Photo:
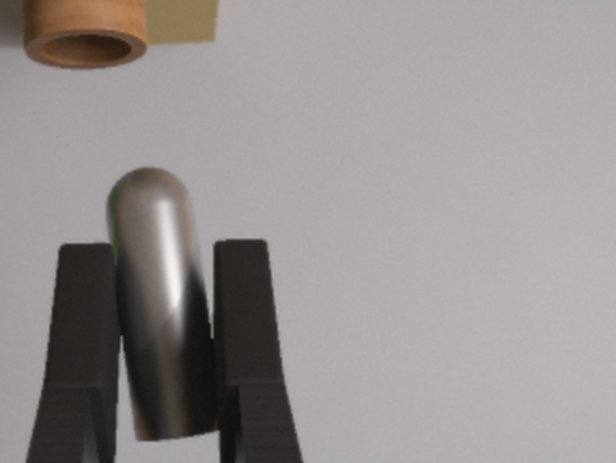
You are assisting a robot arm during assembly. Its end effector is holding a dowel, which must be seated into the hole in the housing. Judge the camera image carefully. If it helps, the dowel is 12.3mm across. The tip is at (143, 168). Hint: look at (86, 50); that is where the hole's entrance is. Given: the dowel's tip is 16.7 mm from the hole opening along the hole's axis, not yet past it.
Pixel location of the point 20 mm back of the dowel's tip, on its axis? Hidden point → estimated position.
(163, 313)

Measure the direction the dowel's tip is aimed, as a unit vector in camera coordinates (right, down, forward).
[-0.14, -0.99, 0.05]

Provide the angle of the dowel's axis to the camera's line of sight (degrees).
80

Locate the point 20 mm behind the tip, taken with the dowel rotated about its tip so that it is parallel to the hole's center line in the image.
(150, 314)

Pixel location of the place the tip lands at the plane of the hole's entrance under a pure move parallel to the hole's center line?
(138, 50)

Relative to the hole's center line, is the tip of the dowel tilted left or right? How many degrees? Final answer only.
5 deg left

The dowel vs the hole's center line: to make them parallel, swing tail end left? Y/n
Yes

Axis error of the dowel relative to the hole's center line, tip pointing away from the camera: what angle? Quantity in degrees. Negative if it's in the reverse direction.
-1

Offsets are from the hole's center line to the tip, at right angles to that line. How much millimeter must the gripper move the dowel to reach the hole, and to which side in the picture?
7.2 mm to the left

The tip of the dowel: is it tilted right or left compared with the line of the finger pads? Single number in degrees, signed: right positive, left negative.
-6

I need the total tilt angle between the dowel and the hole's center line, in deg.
5
